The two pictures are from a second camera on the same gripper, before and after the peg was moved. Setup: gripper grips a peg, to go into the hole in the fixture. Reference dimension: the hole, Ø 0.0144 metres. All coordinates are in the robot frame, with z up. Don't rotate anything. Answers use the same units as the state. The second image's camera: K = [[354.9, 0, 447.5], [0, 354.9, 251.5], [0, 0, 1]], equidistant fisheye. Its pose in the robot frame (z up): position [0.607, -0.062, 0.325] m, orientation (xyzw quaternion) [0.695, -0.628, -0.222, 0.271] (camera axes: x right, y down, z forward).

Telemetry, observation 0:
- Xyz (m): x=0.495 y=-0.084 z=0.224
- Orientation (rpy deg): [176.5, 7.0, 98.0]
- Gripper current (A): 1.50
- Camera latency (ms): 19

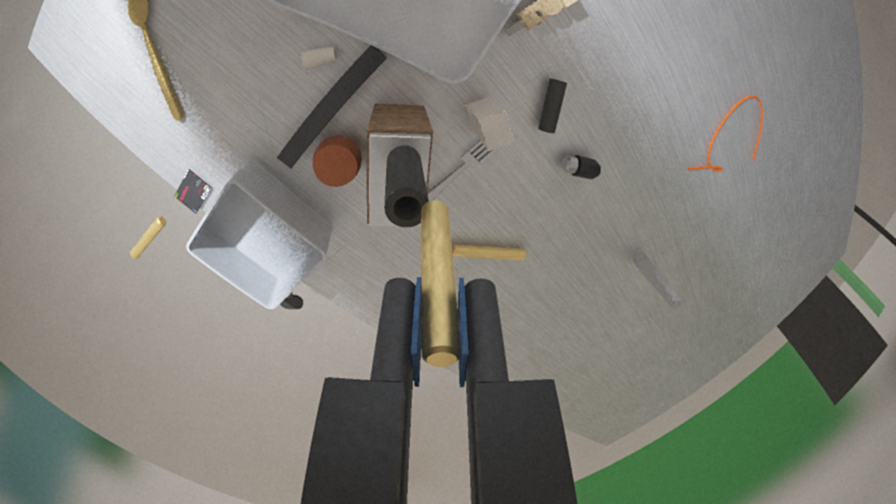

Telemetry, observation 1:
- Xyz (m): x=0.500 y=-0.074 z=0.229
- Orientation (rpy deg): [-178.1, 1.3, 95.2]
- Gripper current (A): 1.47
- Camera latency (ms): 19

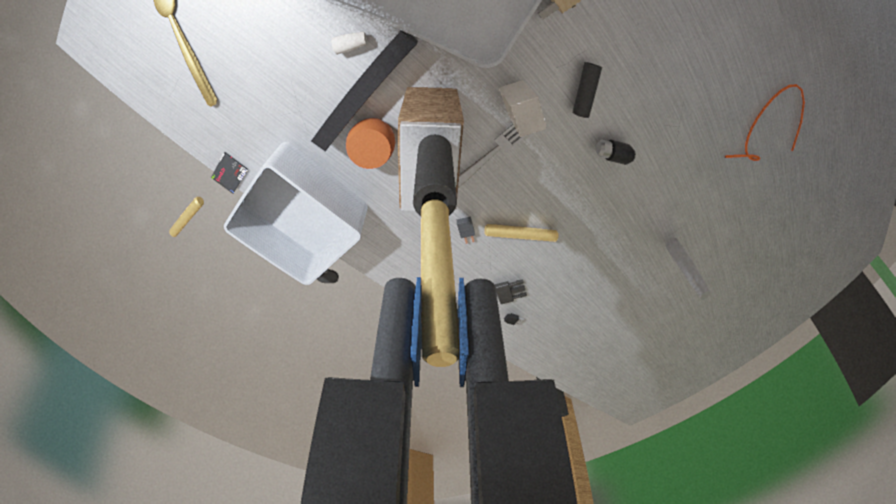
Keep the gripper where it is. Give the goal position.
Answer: x=0.500 y=-0.074 z=0.229
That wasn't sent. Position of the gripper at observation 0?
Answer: x=0.495 y=-0.084 z=0.224
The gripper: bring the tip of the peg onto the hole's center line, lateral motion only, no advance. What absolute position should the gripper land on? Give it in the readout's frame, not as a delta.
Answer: x=0.500 y=-0.074 z=0.229
